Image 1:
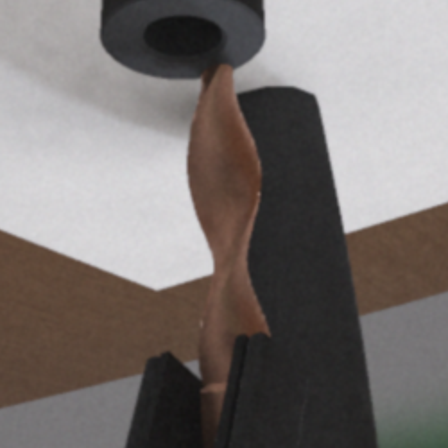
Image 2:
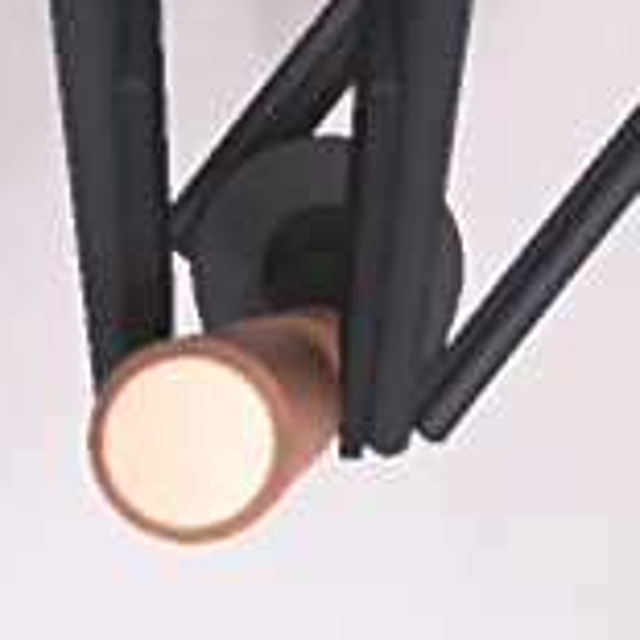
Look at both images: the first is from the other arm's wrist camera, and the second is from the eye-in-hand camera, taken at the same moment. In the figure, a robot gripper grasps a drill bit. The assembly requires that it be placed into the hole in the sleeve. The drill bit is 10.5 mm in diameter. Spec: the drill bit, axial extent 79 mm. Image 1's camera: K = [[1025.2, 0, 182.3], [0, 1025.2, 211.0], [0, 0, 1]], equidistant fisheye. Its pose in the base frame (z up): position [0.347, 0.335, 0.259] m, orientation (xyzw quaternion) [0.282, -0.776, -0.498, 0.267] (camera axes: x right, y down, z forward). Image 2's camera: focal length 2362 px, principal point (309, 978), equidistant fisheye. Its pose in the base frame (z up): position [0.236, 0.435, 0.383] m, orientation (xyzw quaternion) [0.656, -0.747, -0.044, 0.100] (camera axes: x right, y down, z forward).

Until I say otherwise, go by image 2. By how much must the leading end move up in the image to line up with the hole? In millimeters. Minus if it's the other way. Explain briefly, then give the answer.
Leading end at (317, 368), hole at (327, 264)
Gap along the axis ≈ 1.2 mm
Pushed straight in, it lands at (317, 370)
Its miss has a component of 106.3 px down in the image
Scale that way ≈ 11.73 px/mm
Offset = 106.3 / 11.73 = 9.1 mm
Final answer: 9.1

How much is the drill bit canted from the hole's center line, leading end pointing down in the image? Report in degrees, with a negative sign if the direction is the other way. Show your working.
Leading end at (317, 368)
50 mm back along its center line: (251, 406)
If it were straight, that would be at (318, 240)
The difference has a component of 161.7 px down in the image
At about 15.86 px/mm, that's 161.7 / 15.86 = 10.2 mm
Its tail end leans asin(10.2 / 50) = 12° that way, so its leading end points up in the image
Final answer: -12

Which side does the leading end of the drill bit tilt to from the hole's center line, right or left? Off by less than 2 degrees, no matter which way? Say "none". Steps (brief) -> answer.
Leading end at (317, 368)
50 mm back along its center line: (251, 406)
If it were straight, that would be at (318, 240)
The difference has a component of 66.9 px left
At about 16.33 px/mm, that's 66.9 / 16.33 = 4.1 mm
Its tail end leans asin(4.1 / 50) = 5° that way, so its leading end points right
Final answer: Right
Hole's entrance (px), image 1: (182, 39)
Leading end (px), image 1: (216, 75)
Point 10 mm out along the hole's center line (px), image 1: (182, 103)
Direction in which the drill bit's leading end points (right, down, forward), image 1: [-0.06, -0.98, 0.18]
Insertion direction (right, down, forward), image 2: [0.00, -0.10, 1.00]
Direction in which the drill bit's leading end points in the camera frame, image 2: [0.08, -0.30, 0.95]
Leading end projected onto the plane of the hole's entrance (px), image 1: (216, 68)

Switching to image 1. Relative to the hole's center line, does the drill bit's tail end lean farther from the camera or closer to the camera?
Farther

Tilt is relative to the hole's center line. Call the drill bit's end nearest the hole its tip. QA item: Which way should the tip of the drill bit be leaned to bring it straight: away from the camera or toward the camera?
The tip should be leaned 12° away from the camera.

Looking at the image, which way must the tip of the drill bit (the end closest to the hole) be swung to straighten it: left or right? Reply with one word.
right

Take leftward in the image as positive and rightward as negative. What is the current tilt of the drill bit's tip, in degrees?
3°

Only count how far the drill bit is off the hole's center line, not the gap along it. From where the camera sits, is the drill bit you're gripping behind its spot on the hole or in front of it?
Behind

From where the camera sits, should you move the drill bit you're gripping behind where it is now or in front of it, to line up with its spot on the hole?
In front
